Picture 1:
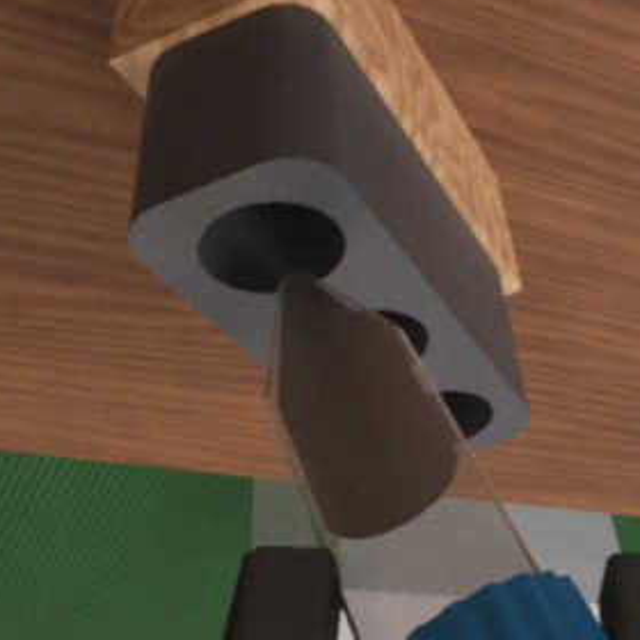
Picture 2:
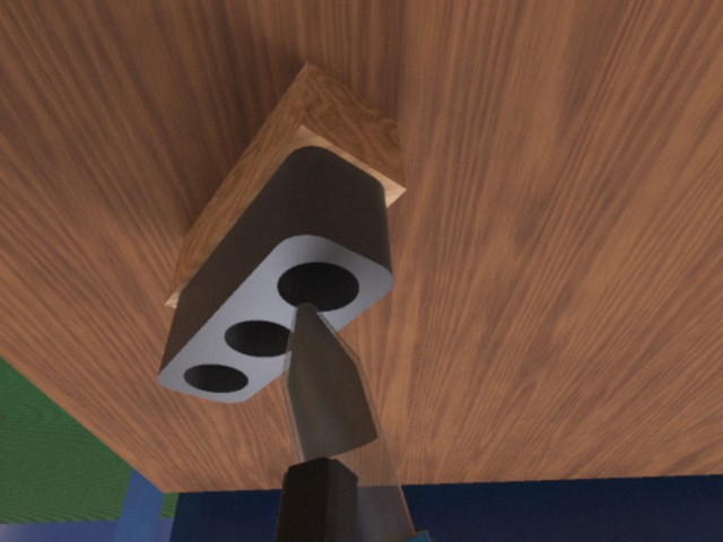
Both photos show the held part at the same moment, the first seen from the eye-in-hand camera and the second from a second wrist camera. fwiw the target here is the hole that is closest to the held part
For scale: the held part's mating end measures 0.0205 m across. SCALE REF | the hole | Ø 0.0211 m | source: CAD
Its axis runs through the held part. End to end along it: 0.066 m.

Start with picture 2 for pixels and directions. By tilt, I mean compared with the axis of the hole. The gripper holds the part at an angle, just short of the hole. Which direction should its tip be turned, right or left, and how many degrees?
Right, 16 degrees

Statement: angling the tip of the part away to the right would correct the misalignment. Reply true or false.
true

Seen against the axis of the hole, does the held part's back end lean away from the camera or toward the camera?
away

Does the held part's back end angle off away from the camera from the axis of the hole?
yes

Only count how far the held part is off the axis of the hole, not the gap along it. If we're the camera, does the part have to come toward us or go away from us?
toward us

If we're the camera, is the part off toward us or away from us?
away from us
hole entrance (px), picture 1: [272, 249]
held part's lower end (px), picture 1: [295, 284]
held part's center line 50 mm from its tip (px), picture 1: [440, 589]
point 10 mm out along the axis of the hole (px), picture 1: [273, 308]
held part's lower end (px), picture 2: [303, 307]
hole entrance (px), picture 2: [318, 288]
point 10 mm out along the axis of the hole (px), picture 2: [317, 321]
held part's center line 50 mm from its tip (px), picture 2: [358, 511]
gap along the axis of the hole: 1.9 mm
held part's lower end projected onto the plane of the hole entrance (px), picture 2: [304, 301]
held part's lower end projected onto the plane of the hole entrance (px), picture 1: [295, 273]
